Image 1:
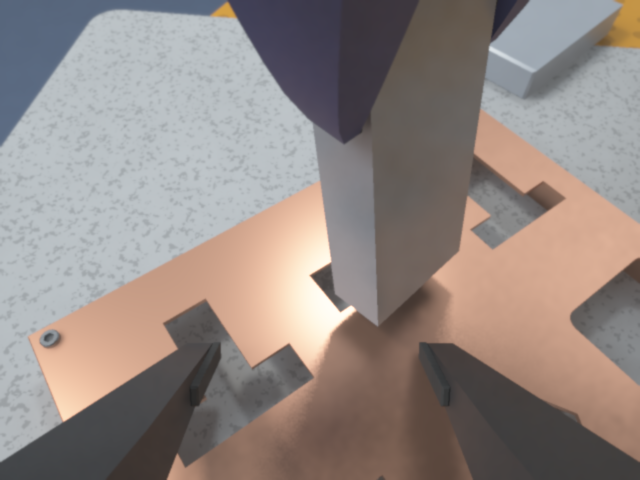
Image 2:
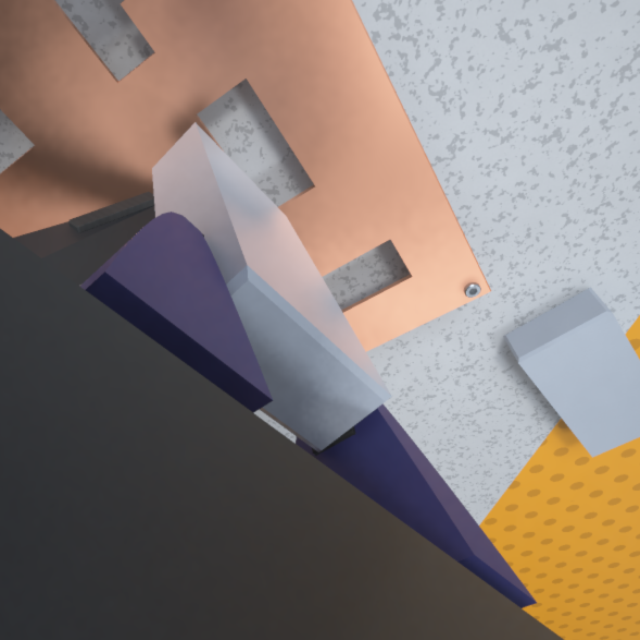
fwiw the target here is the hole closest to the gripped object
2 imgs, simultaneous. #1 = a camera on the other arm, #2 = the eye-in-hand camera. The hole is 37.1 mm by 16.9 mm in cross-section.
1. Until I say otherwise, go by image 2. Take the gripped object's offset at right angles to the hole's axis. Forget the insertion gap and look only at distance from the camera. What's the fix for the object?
Move it toward the camera.
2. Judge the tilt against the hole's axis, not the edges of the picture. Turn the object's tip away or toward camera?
toward
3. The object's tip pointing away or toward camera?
away
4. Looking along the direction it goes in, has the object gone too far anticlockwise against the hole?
Yes
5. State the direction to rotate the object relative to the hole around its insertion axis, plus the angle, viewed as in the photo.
clockwise, 8°
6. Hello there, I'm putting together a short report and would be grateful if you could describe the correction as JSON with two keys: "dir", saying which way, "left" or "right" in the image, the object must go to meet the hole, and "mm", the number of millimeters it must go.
{"dir": "right", "mm": 10.7}
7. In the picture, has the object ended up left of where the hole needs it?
Yes
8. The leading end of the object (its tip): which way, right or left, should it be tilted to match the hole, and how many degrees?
Right, 8°
